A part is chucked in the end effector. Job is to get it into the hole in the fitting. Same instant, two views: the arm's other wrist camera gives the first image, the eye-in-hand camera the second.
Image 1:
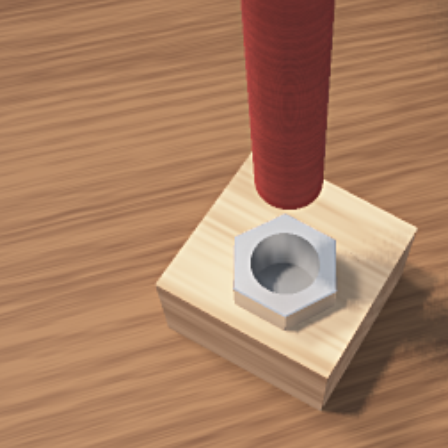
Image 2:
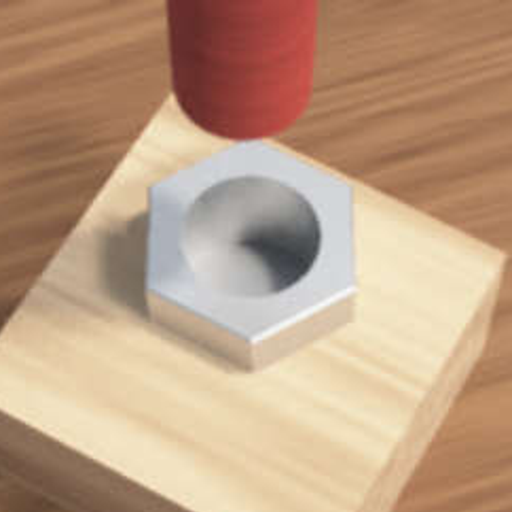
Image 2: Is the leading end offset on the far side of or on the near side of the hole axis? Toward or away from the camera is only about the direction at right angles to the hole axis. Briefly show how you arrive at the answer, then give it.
Image 2: leading end at [242, 81], hole at [251, 235]
Image 1: leading end at [288, 180], hole at [285, 263]
Let g be the gap along the axis, d the offset away from image 2's camera, and s the offset to the right in image 2
s ≈ -0.3 mm
In image 2 it looks 17.8 mm out along the axis: 0.54 g + 0.84 d = 17.8
In image 1 it looks 19.6 mm out along the axis: 0.5 g - 0.86 d - 0.06 s = 19.6
Solving: g = 35.9 mm, d = -1.9 mm
Final answer: near side

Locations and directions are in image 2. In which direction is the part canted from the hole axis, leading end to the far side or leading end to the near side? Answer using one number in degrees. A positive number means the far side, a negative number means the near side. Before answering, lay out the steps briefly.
If it were straight, the part would be seen about 38° from end-on
It's seen about 37° from end-on
Its upper end leans 38 - 37 = 1° to the near side, so its leading end points to the far side
Final answer: +1
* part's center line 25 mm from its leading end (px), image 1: [288, 105]
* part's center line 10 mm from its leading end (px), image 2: [242, 24]
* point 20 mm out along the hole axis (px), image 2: [247, 150]
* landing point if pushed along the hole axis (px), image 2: [249, 246]
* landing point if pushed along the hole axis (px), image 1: [286, 257]

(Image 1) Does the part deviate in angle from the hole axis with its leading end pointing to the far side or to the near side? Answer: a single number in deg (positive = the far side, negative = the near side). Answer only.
-1

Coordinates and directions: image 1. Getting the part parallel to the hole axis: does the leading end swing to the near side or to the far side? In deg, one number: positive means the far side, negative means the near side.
+1
